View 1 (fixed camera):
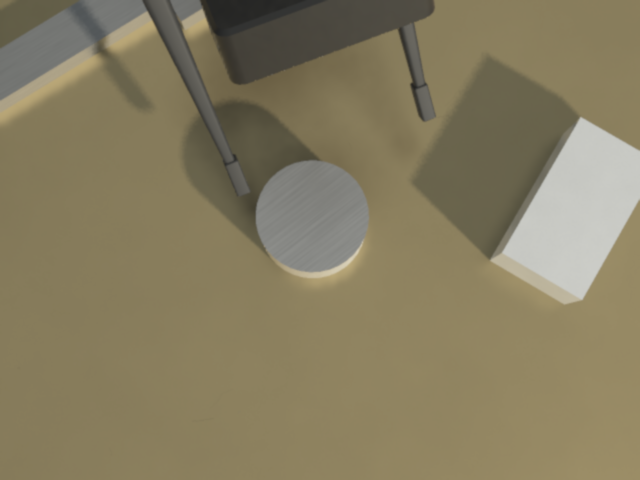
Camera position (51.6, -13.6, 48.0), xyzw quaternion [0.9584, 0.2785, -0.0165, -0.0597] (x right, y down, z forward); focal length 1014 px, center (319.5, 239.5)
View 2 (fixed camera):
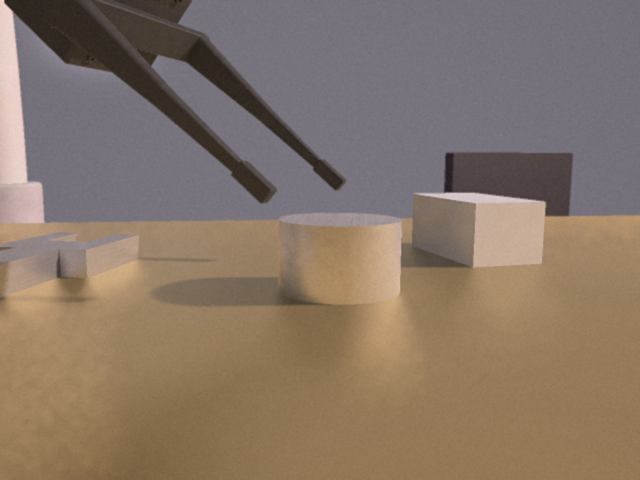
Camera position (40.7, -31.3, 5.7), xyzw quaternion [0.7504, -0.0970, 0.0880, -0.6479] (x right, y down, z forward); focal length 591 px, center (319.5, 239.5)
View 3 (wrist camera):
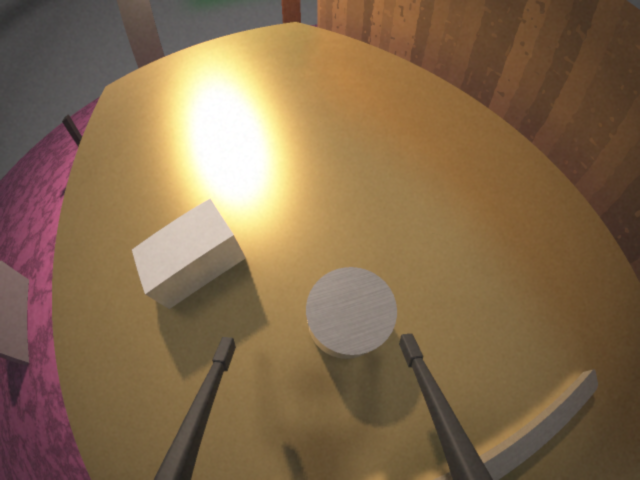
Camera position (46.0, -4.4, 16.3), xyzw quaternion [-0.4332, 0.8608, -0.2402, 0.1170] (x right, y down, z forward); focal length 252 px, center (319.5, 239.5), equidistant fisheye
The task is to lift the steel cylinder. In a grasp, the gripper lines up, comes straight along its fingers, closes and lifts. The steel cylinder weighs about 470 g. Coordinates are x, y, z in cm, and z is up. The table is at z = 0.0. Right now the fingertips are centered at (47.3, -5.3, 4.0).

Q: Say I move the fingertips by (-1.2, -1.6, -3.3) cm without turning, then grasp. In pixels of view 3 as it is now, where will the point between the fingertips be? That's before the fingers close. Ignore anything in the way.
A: (351, 351)

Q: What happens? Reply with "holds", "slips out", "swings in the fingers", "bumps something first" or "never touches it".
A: slips out
